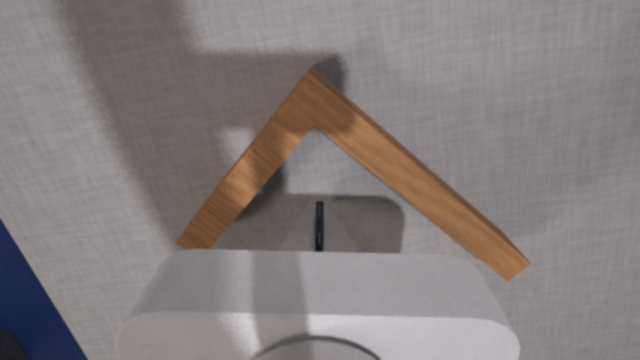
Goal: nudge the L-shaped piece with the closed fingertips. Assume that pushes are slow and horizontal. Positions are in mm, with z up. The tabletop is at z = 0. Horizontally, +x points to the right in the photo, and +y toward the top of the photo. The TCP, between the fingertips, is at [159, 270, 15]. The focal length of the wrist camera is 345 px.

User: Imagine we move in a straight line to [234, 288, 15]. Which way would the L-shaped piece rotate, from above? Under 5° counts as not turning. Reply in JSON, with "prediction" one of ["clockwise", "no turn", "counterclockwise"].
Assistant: {"prediction": "counterclockwise"}

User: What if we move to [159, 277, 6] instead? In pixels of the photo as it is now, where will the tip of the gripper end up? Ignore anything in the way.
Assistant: [319, 191]

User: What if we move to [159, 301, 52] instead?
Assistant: [319, 188]

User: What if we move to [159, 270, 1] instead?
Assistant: [319, 199]
